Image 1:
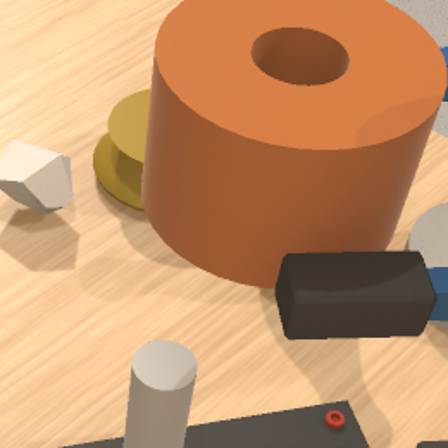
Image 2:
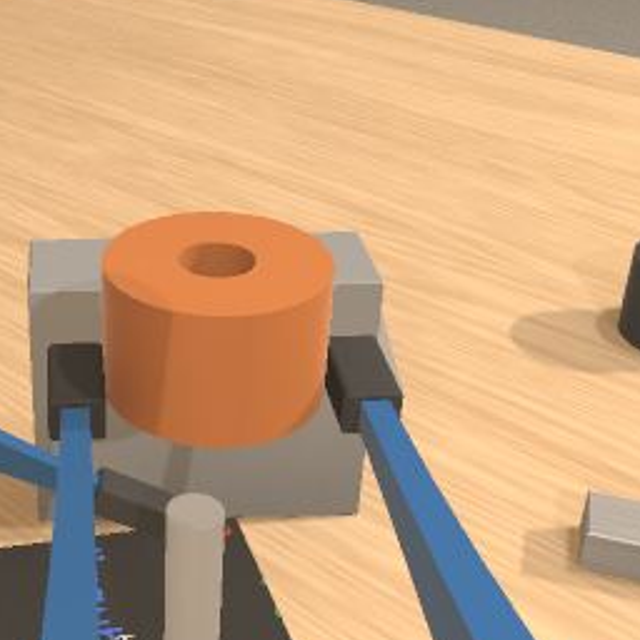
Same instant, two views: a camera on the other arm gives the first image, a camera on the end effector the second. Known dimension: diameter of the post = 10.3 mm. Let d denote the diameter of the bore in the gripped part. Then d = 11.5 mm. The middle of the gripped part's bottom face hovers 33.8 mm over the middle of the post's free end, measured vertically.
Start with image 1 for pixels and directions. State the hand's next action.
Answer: Shift the gripped part 10.2 mm left and 3.5 mm to the near side. Then guide it straight on.
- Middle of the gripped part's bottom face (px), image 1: [268, 198]
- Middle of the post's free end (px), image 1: [164, 364]
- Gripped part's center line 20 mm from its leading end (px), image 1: [296, 69]
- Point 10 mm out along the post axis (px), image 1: [170, 322]
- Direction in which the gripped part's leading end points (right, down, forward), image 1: [-0.02, 0.61, 0.79]
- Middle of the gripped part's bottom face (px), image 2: [212, 384]
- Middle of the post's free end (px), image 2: [195, 511]
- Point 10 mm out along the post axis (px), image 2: [196, 466]
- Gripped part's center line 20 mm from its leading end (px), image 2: [216, 271]
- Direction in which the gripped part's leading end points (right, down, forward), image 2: [0.03, 0.88, 0.47]
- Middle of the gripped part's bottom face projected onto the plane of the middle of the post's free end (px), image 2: [206, 552]
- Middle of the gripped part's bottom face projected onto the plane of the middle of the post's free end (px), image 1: [231, 359]
